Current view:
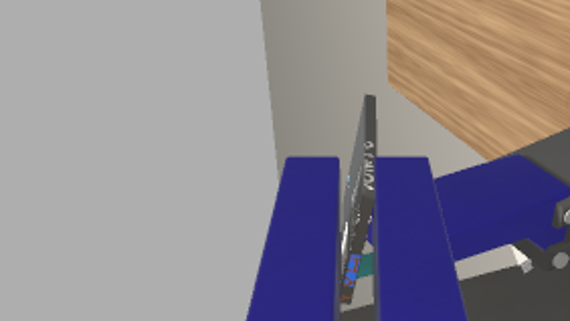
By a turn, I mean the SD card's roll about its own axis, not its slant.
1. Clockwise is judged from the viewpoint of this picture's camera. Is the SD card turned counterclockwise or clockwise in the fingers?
Clockwise
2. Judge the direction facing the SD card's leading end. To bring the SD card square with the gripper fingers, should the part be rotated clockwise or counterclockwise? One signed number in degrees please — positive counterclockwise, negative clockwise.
-10
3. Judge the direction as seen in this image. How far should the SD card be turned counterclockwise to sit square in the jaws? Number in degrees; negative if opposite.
10
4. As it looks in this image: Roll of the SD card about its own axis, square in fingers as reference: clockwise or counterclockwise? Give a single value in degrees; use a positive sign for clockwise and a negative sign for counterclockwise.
10
